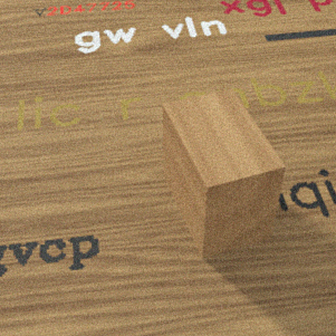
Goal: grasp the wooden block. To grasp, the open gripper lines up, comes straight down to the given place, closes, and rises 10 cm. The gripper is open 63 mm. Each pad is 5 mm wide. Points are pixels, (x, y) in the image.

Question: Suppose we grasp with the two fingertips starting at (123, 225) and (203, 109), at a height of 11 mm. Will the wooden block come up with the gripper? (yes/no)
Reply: no
